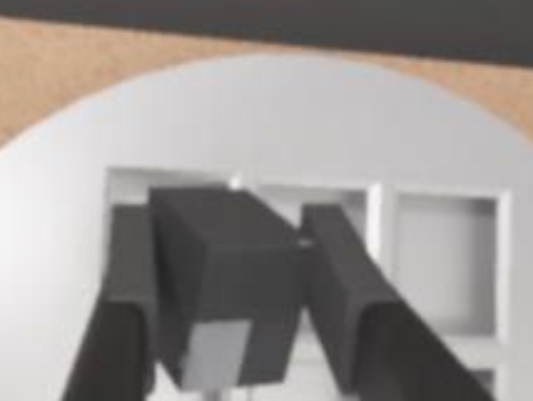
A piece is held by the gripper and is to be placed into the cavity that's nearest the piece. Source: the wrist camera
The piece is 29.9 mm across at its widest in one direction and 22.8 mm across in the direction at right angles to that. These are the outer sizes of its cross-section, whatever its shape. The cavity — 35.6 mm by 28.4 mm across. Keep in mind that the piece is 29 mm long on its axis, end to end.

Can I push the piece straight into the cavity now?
Not yet. Swing the piece's back end 11° left and 24° up in the image, pivoting on its leading end. Then slide it straight in.
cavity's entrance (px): (169, 254)
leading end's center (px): (185, 251)
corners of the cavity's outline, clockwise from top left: (113, 174), (231, 181), (225, 332), (105, 330)
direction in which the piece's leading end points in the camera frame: [-0.35, -0.37, 0.86]
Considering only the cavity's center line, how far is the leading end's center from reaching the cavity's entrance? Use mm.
Hard to tell when looking along the axis: roughly 3 to 22 mm. A side view would settle it.
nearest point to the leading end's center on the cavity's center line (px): (185, 256)
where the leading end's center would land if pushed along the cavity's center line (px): (170, 249)
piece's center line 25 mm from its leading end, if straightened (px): (220, 255)
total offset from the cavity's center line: 1 mm
